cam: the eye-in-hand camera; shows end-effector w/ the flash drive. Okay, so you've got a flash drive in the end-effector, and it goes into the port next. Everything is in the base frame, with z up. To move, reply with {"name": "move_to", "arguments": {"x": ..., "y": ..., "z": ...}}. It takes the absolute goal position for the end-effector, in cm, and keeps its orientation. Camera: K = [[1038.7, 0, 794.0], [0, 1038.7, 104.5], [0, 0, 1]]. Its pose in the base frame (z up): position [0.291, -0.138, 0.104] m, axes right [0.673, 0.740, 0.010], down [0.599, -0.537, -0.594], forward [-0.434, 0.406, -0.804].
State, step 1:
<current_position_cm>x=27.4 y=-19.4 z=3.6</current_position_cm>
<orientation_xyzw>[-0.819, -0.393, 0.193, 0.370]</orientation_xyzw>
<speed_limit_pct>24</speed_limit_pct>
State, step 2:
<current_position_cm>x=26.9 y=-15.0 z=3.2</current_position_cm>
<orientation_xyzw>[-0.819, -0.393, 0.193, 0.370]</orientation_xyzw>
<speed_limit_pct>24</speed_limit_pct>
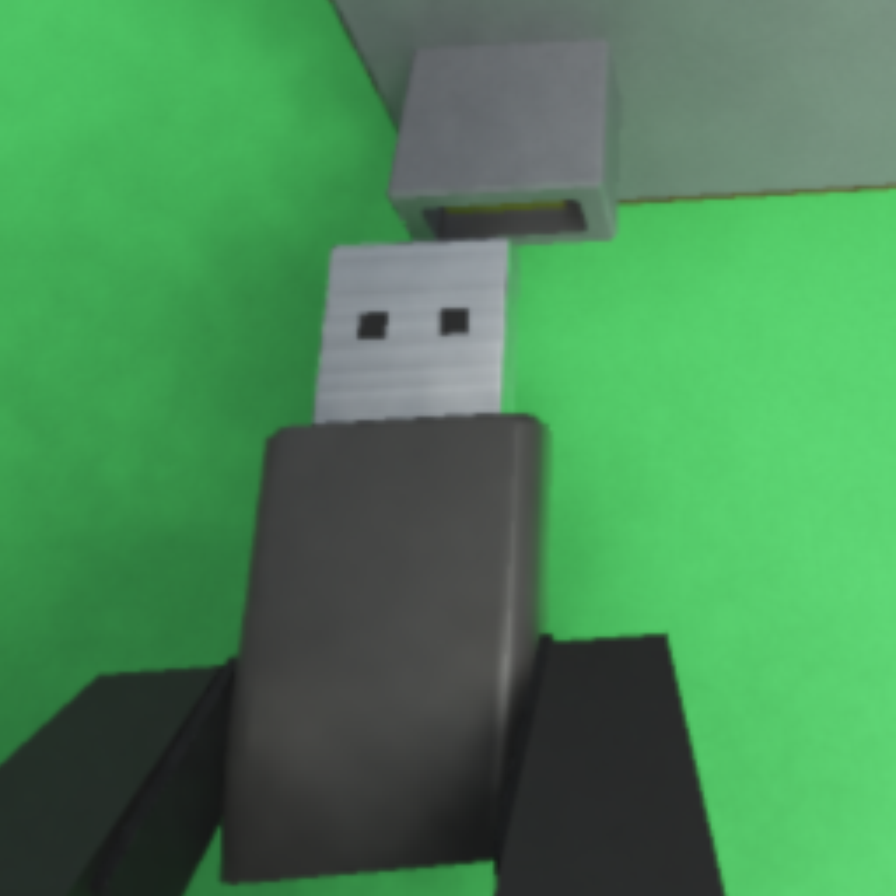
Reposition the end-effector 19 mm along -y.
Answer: {"name": "move_to", "arguments": {"x": 26.9, "y": -16.9, "z": 3.2}}
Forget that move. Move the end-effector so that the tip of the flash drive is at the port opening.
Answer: {"name": "move_to", "arguments": {"x": 26.5, "y": -14.3, "z": 2.2}}
